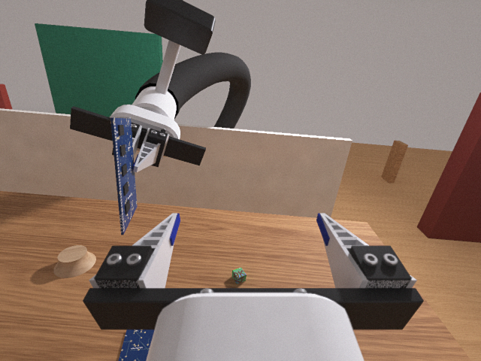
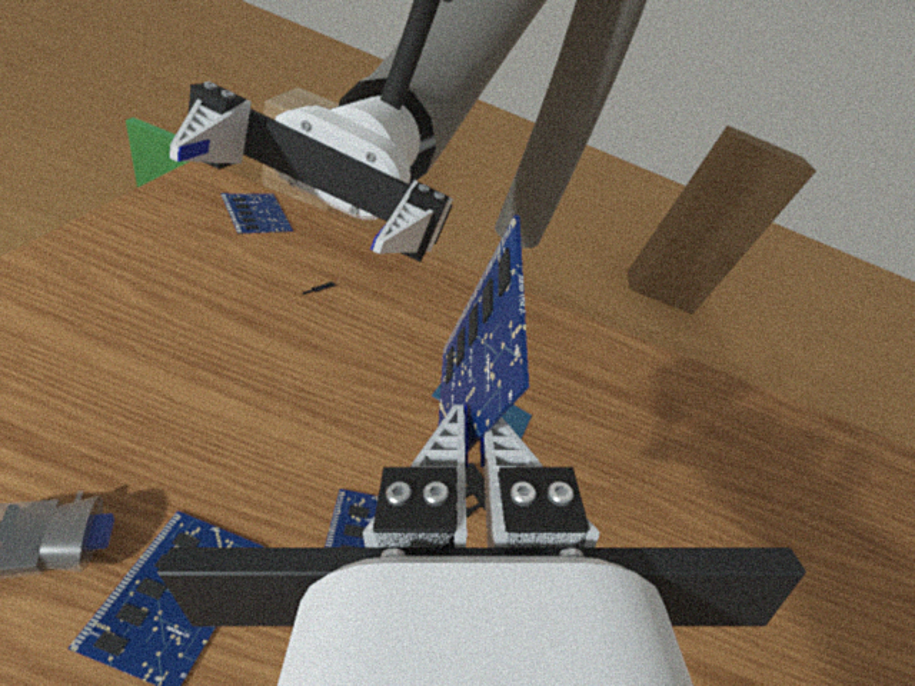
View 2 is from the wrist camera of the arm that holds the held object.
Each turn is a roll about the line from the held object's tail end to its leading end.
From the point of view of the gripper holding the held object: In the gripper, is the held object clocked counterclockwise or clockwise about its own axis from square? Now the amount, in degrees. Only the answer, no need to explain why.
clockwise, 17°
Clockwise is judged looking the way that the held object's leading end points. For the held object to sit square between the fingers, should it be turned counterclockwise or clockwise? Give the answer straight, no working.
counterclockwise
